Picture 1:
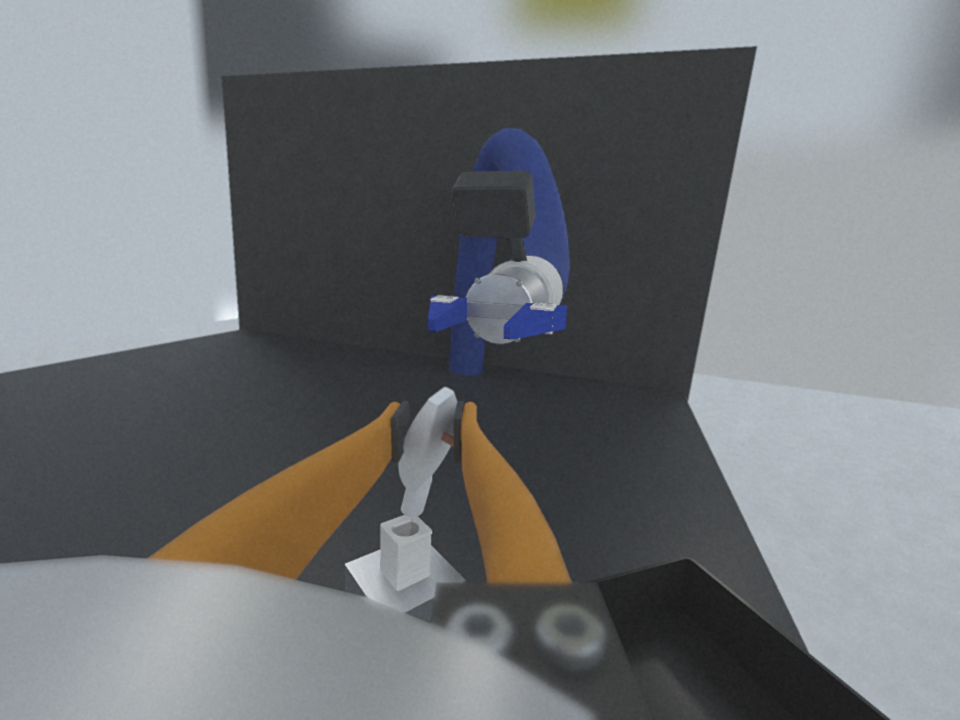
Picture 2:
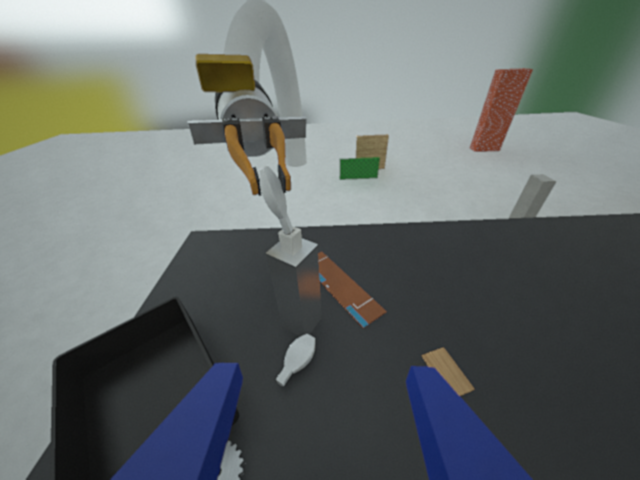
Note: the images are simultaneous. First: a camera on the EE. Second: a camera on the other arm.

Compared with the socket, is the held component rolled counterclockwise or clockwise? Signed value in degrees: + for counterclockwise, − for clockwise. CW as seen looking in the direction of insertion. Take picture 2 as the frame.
26

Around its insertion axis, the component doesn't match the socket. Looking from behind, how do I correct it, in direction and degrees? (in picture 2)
Clockwise by 26°

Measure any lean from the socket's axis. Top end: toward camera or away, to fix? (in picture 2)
toward

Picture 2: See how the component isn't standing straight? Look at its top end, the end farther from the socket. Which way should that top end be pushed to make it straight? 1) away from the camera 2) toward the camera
2

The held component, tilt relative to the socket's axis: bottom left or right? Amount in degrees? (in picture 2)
right, 13°

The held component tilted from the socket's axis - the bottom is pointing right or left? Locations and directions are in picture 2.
right

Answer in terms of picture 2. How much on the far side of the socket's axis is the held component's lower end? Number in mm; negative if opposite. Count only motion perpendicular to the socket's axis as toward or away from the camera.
-6.3

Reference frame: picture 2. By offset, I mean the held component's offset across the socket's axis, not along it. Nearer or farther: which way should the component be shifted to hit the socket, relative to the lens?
Farther

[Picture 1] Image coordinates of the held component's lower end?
[411, 507]

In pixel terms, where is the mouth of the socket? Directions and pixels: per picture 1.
[405, 527]

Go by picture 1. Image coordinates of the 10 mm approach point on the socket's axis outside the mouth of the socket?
[406, 503]

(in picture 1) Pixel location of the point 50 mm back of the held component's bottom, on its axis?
[438, 406]

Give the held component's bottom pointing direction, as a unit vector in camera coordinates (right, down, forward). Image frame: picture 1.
[-0.25, 0.84, 0.49]

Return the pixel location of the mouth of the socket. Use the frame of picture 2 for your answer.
[289, 231]

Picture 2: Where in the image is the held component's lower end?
[289, 231]

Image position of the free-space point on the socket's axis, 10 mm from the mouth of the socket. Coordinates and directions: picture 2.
[288, 221]

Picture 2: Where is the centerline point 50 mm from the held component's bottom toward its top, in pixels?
[265, 173]

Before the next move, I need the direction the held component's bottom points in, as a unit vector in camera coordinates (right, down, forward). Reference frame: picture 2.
[0.30, 0.85, 0.42]

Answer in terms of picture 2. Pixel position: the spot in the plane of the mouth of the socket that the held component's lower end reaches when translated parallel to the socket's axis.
[290, 235]

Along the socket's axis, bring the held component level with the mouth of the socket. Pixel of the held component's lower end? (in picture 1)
[411, 517]

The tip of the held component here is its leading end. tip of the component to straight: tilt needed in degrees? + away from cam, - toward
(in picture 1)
-17°

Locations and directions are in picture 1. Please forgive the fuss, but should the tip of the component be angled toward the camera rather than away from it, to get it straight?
Yes
